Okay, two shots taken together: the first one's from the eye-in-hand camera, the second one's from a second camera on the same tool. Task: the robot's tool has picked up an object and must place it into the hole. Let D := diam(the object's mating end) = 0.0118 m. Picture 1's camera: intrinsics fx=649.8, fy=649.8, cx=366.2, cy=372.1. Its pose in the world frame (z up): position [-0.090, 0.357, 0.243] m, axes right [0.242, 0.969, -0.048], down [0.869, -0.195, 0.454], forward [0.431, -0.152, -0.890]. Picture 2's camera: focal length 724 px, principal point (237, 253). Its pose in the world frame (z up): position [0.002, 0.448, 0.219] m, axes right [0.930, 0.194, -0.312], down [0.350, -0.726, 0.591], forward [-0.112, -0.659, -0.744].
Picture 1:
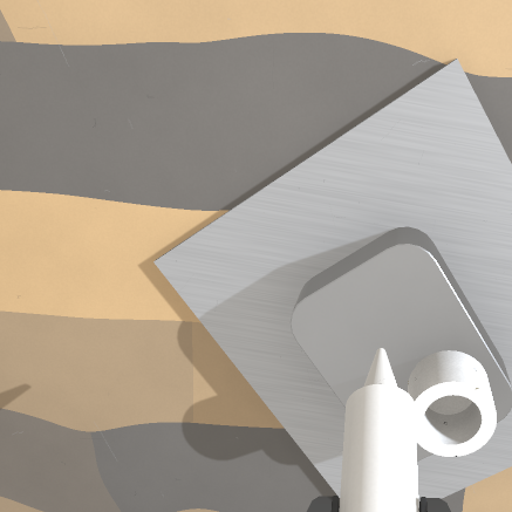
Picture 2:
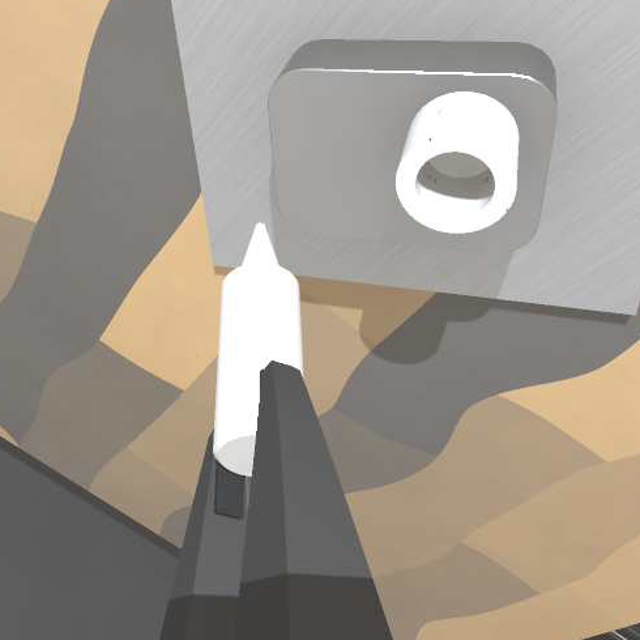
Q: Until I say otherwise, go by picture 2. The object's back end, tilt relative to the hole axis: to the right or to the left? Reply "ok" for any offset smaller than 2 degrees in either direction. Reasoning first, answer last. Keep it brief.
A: Tip at (260, 226)
30 mm back along its center line: (260, 318)
If it were straight, that would be at (221, 303)
The difference has a component of 41.0 px to the right
At about 4.5 px/mm, that's 41.0 / 4.5 = 9.1 mm
Its back end leans asin(9.1 / 30) = 18° that way, so its tip points to the left
=> Right

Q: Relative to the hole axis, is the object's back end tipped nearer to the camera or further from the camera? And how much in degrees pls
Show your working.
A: If it were straight, the object would be seen about 39° from end-on
It's seen about 43° from end-on
Its back end leans 43 - 39 = 4° further from the camera, so its tip points nearer to the camera
=> 4 degrees further

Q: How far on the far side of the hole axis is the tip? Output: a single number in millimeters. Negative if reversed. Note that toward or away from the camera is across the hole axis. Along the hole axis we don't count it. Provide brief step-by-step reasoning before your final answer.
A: Picture 2: tip at (260, 226), hole at (454, 185)
Picture 1: tip at (381, 351), hole at (452, 420)
Let g be the gap along the axis, d the offset away from picture 2's camera, and s the offset to the right in picture 2
s ≈ -42.8 mm
In picture 2 it looks 16.5 mm out along the axis: 0.52 g + 0.83 d + 0.18 s = 16.5
In picture 1 it looks -17.2 mm across the axis (right is positive): -0.99 d + 0.11 s = -17.2
Solving: g = 26.4 mm, d = 12.6 mm
=> 12.6

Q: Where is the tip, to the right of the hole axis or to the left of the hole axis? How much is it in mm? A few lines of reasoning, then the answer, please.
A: Tip at (260, 226), hole at (454, 185)
Gap along the axis ≈ 25.7 mm
Pushed straight in, it lands at (287, 174)
Its miss has a component of 161.6 px to the left
Scale that way ≈ 3.77 px/mm
Offset = 161.6 / 3.77 = 42.9 mm
=> 42.9 mm left
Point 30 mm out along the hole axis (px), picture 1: (459, 472)
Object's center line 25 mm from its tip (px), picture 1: (380, 418)
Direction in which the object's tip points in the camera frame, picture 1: [0.02, -0.71, 0.71]
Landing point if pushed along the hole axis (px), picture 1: (383, 316)

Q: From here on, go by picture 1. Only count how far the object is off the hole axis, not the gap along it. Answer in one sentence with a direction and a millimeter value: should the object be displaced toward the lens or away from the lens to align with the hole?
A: It should be displaced 39.6 mm away from the lens.
